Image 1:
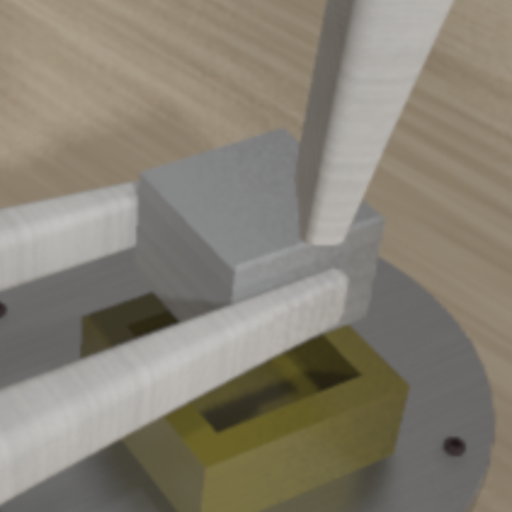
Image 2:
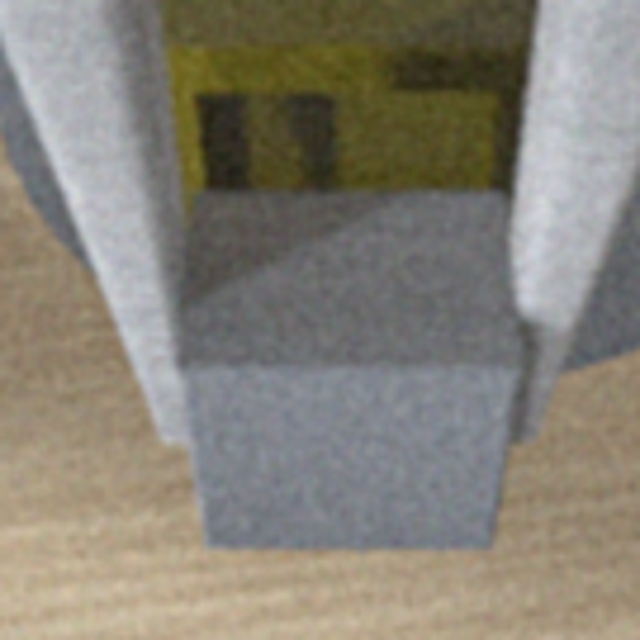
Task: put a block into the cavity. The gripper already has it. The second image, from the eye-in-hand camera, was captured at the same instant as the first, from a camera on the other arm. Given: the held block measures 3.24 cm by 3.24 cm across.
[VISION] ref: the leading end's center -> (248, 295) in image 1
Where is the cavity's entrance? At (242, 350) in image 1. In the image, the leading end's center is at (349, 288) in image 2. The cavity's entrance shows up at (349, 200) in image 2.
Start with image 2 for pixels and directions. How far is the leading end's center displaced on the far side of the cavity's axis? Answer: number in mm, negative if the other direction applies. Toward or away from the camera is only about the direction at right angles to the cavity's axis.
-0.4
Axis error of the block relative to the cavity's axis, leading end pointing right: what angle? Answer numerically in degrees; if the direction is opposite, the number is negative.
0
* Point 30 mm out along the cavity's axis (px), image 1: (257, 232)
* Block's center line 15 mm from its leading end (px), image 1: (255, 235)
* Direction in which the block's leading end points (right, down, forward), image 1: [-0.03, 0.75, 0.67]
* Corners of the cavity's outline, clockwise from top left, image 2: (194, 93), (503, 93), (482, 295), (216, 295)
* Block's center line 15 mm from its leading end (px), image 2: (349, 394)
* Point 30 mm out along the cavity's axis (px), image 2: (349, 400)
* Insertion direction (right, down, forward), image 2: [0.00, -0.84, 0.54]
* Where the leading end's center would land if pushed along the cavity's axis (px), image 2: (349, 198)
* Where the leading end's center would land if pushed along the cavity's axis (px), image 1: (241, 350)
